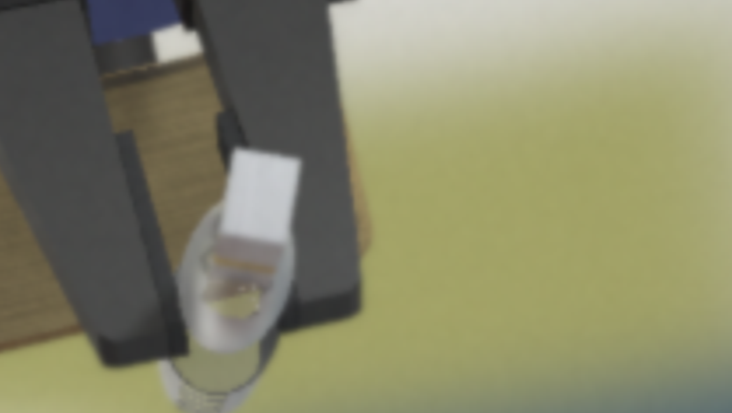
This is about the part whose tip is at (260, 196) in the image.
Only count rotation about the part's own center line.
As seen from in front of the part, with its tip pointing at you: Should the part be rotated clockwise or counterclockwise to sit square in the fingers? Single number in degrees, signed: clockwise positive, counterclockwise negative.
-23
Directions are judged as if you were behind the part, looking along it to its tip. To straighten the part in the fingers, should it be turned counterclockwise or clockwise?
Clockwise
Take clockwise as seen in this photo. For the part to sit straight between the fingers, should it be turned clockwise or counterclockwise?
Counterclockwise
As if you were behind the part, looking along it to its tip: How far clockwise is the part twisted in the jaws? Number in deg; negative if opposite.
-23
